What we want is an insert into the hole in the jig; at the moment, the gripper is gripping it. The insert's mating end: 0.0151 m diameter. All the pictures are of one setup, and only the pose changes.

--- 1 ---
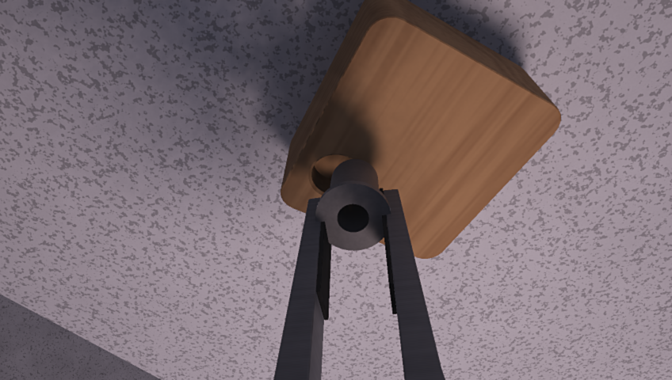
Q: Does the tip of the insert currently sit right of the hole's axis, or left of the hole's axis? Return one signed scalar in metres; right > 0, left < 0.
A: 0.0062
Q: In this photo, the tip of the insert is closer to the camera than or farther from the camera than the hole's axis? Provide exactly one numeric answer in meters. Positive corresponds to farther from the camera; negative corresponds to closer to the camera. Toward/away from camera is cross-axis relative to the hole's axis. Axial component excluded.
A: -0.0012

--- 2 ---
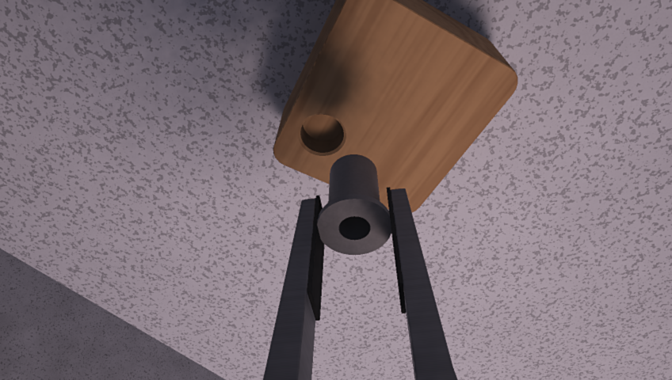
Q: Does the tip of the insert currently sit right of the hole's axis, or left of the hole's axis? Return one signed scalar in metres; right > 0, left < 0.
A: 0.0114
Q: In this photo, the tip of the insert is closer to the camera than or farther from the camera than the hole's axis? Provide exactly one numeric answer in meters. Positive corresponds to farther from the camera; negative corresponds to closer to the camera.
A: -0.0025

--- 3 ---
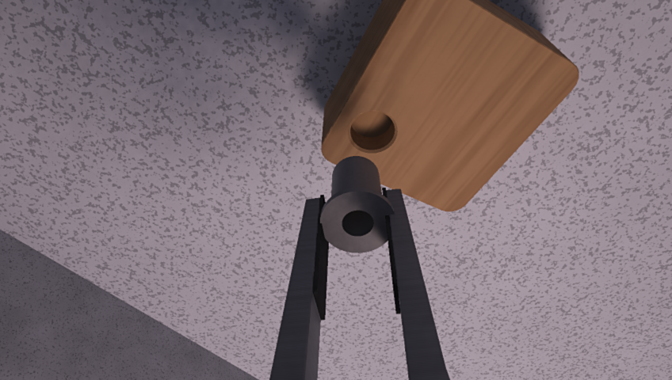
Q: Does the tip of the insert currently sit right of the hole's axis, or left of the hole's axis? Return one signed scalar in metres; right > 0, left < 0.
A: -0.0068
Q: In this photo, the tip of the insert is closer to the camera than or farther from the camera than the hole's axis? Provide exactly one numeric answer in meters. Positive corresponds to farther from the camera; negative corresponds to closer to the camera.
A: 0.0006

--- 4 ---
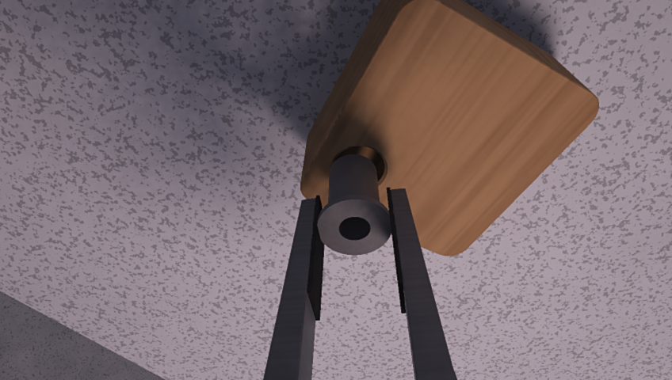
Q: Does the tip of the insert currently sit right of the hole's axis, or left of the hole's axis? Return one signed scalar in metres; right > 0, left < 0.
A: -0.0019
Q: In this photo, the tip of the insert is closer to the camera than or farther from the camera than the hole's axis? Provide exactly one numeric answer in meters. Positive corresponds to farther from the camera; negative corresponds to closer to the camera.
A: 0.0015

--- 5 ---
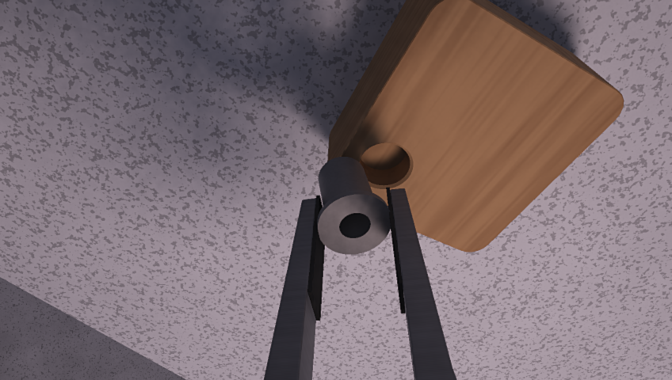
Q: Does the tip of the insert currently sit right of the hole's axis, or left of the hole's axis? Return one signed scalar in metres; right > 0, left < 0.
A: -0.0140
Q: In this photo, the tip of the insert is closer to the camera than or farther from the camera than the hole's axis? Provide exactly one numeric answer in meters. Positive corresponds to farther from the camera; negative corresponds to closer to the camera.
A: 0.0014

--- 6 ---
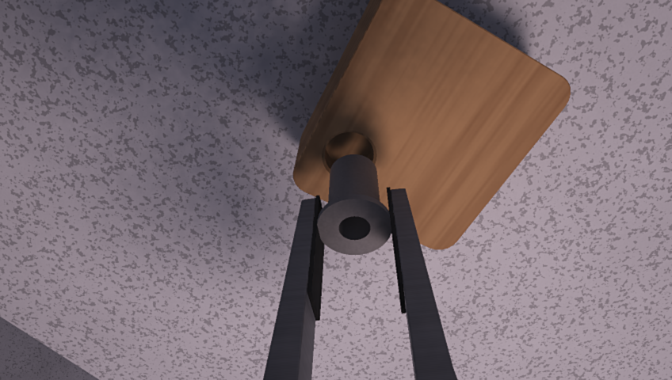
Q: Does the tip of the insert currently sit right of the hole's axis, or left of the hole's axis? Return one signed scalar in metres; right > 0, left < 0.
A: 0.0011
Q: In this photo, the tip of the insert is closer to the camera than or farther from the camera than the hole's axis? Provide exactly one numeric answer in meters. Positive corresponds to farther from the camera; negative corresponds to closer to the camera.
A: 0.0028

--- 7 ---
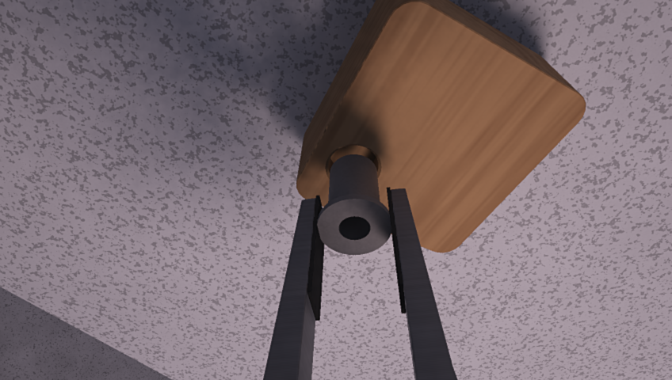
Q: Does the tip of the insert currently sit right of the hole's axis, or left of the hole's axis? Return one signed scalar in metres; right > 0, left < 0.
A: 0.0000
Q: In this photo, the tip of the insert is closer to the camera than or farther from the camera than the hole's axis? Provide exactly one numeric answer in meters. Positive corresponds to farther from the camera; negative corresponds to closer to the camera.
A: 0.0000

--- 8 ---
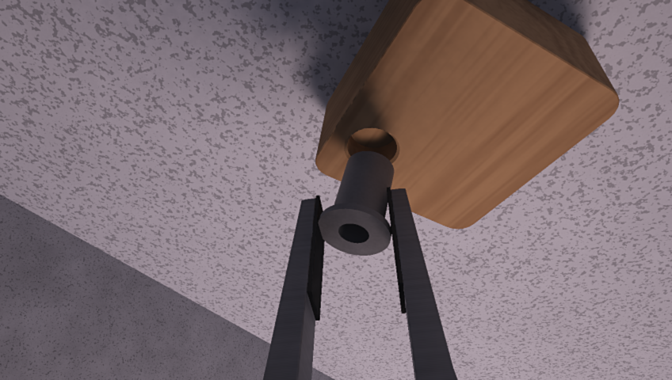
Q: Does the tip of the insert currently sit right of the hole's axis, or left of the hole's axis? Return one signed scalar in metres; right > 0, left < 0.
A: 0.0000
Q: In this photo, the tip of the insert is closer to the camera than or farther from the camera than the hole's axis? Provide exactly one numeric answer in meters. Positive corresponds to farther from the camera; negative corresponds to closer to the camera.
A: 0.0001
